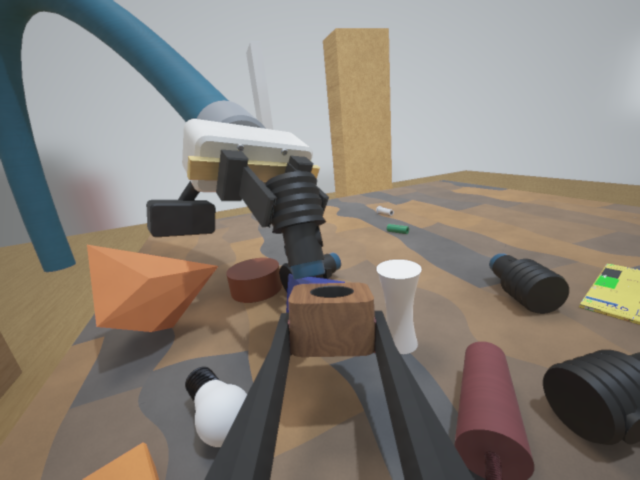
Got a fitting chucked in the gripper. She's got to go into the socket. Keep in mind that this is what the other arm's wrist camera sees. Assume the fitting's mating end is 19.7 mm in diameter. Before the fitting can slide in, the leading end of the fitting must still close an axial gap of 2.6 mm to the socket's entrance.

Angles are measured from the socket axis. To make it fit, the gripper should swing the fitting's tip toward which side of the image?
Left

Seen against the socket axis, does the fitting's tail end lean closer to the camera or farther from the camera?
Farther

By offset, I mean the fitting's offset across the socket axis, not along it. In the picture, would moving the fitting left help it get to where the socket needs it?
No

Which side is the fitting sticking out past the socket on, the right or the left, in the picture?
left

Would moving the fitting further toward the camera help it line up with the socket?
Yes

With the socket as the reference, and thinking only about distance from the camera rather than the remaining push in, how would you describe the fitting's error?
Further from the camera than the target
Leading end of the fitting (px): (309, 276)
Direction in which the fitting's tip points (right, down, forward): [0.21, 0.97, -0.10]
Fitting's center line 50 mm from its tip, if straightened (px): (306, 193)
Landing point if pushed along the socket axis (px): (309, 280)
